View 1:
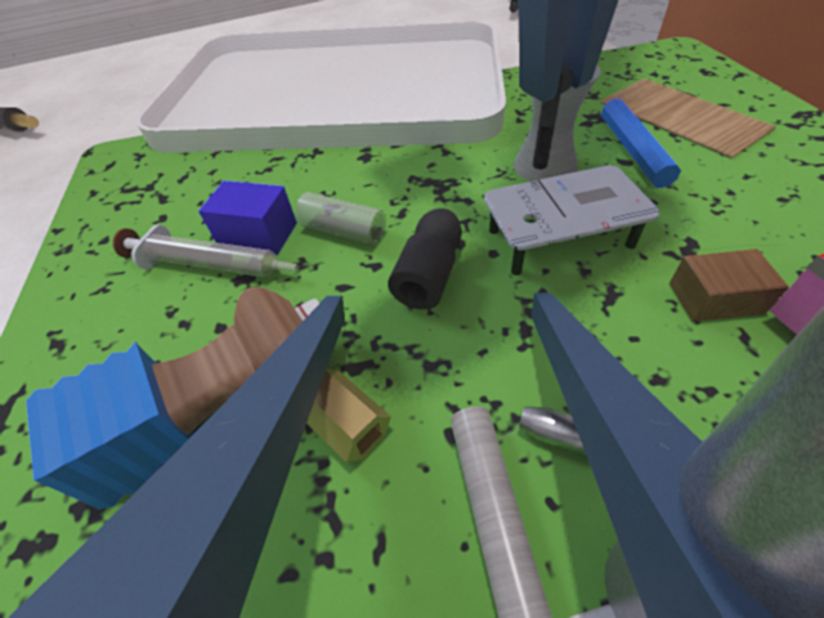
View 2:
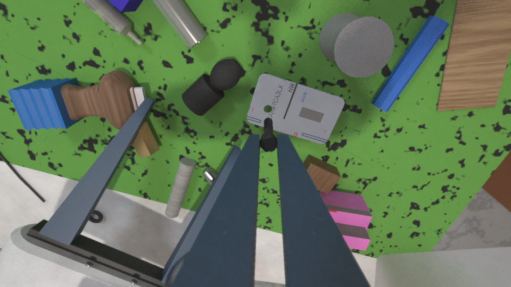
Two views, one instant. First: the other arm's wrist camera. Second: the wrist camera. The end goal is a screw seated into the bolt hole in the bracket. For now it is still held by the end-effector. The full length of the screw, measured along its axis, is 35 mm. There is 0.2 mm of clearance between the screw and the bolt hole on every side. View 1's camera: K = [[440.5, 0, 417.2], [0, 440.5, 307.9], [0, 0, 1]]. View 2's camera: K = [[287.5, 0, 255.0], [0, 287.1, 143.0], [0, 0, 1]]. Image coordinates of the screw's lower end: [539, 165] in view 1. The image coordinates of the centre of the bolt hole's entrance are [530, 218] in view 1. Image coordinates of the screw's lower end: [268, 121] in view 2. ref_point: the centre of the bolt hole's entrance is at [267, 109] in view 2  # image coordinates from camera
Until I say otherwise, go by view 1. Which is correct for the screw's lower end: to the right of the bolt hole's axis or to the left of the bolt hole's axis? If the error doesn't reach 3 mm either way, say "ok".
ok

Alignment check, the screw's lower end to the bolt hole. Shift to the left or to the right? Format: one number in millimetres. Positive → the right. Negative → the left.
-0.1

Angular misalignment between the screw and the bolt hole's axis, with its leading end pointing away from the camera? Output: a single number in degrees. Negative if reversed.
0
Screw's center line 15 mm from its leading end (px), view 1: [546, 128]
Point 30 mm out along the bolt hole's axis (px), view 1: [541, 155]
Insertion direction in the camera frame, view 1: [0.07, 0.63, 0.77]
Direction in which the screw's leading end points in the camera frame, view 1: [0.07, 0.63, 0.77]
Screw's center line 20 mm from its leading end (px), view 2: [268, 133]
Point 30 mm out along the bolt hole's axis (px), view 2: [268, 124]
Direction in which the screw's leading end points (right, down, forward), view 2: [0.04, -0.44, 0.90]
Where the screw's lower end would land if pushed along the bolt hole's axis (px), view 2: [268, 109]
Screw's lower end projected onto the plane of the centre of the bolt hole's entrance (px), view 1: [530, 218]
